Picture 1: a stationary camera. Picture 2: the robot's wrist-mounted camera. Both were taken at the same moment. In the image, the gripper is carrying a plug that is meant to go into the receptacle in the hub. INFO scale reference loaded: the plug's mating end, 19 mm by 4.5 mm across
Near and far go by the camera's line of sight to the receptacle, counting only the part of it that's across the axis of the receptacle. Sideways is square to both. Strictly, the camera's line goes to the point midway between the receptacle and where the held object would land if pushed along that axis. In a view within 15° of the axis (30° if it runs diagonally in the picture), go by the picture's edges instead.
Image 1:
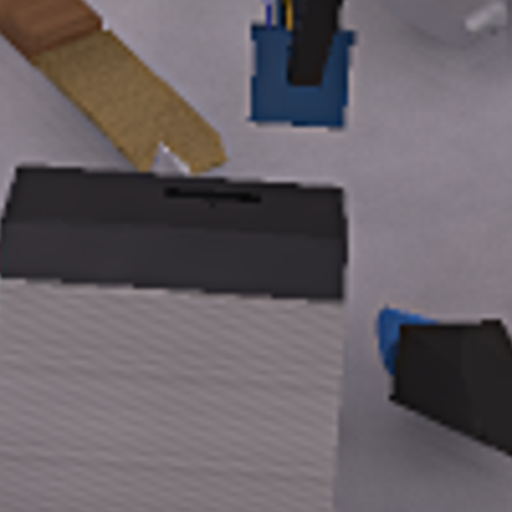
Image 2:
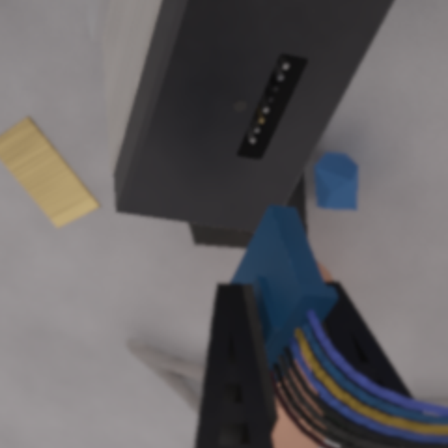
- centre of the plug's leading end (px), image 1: (297, 122)
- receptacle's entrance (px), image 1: (213, 195)
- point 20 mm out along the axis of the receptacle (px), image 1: (219, 100)
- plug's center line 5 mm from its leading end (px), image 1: (298, 98)
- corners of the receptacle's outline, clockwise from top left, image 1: (165, 187), (261, 194), (261, 203), (164, 196)
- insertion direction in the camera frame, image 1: [-0.06, 0.98, 0.18]
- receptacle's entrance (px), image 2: (270, 110)
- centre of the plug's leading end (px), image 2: (259, 249)
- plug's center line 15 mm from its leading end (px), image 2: (281, 320)
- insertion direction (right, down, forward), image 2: [-0.02, -0.72, 0.69]
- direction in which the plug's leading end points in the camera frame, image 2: [-0.05, -0.73, 0.69]
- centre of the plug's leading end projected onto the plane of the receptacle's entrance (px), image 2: (242, 186)
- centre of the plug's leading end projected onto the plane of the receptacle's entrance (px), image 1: (291, 199)
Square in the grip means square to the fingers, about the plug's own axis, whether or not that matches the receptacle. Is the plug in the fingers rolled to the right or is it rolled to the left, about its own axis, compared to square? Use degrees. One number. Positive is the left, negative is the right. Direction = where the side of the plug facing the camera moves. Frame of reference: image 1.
13
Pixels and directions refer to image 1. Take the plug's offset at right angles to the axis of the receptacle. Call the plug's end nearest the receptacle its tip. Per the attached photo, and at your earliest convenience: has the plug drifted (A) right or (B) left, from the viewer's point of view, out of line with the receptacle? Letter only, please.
A
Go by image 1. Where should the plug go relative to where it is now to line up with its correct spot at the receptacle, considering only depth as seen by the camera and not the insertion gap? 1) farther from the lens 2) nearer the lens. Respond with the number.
2
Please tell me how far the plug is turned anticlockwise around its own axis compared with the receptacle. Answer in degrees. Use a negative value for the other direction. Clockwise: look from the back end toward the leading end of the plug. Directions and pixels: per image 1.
0
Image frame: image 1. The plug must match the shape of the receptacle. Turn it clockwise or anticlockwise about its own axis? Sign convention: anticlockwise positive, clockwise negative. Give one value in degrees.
0
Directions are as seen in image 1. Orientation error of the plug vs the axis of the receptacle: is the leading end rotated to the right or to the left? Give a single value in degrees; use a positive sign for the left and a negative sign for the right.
0
